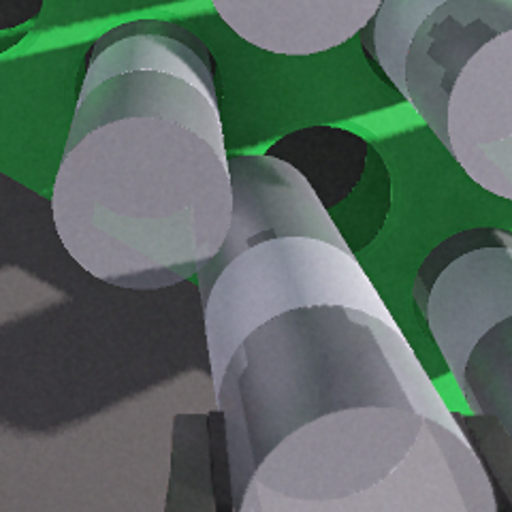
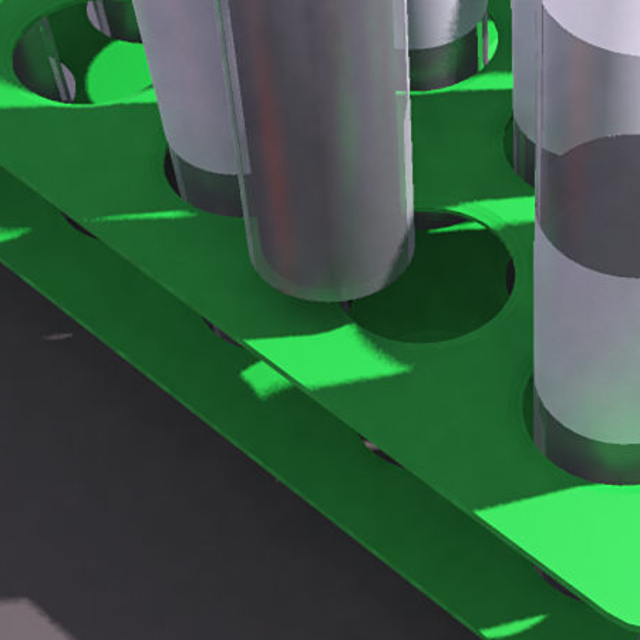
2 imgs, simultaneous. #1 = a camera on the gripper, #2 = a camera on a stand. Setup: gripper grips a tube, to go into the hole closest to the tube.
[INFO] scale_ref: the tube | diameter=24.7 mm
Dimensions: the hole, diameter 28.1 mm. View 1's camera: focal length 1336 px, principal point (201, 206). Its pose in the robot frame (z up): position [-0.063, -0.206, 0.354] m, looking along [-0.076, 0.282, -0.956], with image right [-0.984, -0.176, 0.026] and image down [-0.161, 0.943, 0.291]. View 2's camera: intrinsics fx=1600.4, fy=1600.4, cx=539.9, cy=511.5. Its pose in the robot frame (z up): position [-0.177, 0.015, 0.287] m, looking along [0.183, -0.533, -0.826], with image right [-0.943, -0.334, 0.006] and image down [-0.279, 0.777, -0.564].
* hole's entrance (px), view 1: (320, 197)
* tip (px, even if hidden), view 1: (253, 217)
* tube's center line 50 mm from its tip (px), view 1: (280, 290)
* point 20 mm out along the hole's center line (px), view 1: (332, 228)
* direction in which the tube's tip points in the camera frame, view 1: [-0.04, -0.22, 0.98]
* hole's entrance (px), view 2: (423, 269)
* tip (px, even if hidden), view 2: (332, 249)
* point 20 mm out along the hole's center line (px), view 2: (416, 172)
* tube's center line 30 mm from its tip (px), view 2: (318, 82)
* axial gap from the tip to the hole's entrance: 4.7 mm
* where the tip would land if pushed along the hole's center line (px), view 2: (335, 270)
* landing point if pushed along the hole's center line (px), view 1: (252, 210)

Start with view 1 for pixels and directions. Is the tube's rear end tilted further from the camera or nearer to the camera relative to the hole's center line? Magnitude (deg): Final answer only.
nearer, 4 deg

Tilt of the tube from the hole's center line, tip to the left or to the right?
left

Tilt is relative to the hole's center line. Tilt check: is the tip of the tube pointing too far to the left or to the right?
left

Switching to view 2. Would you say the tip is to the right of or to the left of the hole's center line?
left

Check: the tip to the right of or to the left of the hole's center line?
left

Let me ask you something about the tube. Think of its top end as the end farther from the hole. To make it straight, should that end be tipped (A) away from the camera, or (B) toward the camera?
B
